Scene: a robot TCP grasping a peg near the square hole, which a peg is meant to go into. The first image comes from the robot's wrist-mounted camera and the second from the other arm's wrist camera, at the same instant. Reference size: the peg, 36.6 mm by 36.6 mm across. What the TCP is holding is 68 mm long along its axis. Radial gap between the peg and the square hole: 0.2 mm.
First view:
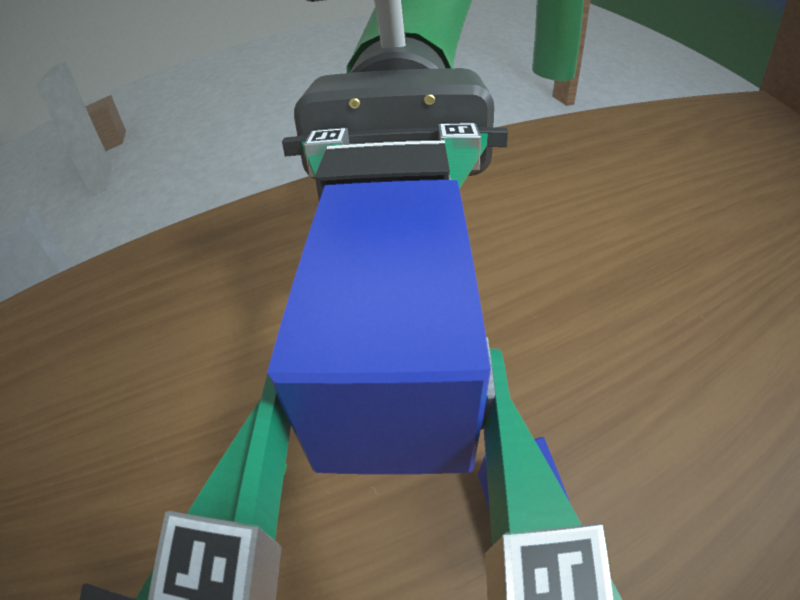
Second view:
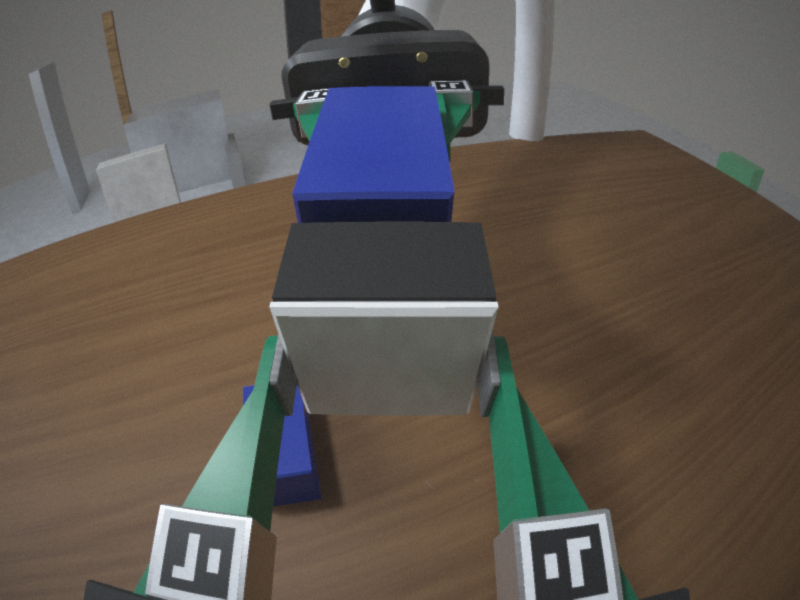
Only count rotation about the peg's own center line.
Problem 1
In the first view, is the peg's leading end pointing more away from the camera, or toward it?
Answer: Away

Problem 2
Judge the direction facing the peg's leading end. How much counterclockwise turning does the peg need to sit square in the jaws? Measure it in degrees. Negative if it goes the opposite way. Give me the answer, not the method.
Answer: +4

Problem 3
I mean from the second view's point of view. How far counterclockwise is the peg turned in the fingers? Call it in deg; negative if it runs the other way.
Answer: -4

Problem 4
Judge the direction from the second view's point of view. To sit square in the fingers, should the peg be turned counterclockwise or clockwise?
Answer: Counterclockwise

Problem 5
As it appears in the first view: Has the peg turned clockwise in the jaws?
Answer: No
